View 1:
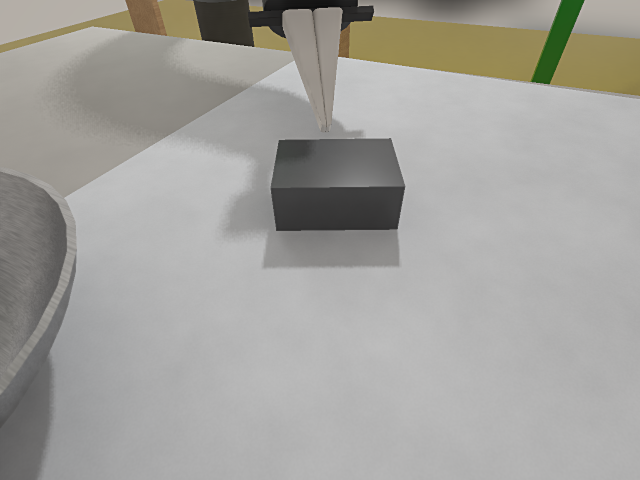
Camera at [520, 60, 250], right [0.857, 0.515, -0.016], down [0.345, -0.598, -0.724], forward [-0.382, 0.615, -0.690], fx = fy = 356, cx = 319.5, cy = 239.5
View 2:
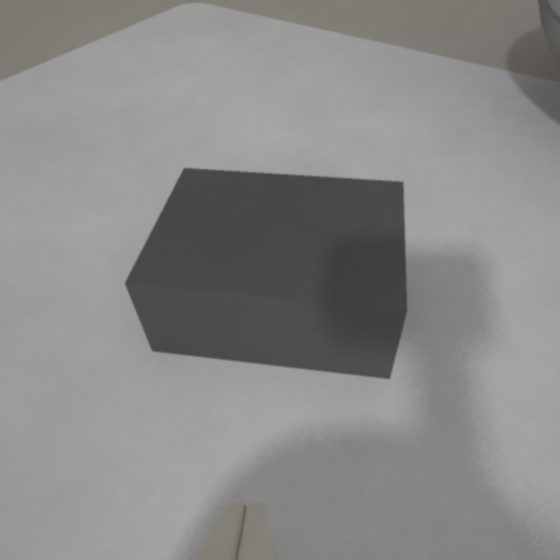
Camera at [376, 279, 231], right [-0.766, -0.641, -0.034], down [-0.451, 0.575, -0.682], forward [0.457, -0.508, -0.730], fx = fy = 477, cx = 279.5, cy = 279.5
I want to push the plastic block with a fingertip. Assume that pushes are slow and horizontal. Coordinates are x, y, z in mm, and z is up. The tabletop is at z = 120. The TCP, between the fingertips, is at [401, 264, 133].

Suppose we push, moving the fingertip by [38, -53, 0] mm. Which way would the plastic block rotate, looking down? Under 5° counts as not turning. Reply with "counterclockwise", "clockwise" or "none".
none
